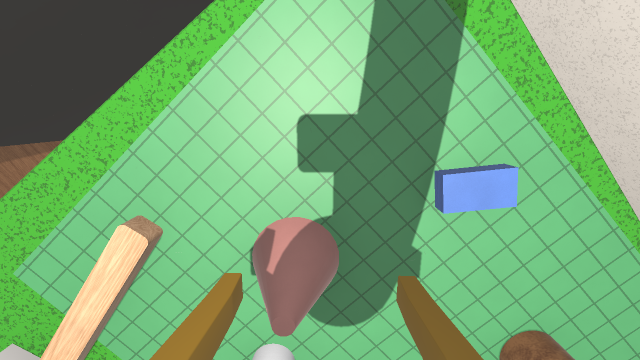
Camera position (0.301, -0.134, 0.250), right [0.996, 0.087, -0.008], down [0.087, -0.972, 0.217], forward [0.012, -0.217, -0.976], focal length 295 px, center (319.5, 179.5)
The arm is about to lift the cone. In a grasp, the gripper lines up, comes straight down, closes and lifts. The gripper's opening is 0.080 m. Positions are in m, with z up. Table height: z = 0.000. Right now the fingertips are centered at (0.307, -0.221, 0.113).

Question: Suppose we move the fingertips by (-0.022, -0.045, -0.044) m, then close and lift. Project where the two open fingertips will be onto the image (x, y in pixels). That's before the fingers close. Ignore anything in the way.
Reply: (225, 305) and (340, 307)

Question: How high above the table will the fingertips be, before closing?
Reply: 0.069 m

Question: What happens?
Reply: It's held firmly, and lifts cleanly.
